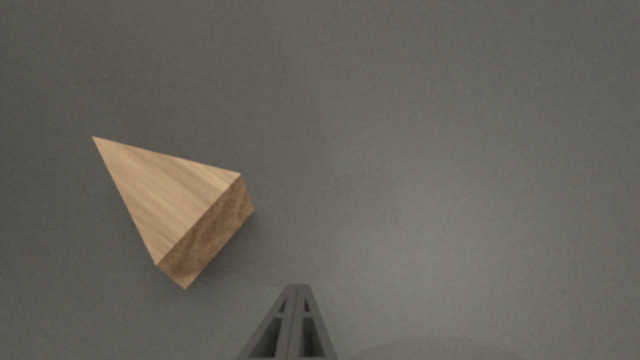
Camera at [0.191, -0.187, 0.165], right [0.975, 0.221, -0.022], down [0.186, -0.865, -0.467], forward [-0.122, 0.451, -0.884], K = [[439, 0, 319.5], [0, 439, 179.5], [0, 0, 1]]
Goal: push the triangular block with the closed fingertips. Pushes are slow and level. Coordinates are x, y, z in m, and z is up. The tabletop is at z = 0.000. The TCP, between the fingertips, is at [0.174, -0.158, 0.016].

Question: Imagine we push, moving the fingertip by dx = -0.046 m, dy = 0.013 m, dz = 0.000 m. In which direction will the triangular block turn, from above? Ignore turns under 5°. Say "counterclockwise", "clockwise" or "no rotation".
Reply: clockwise
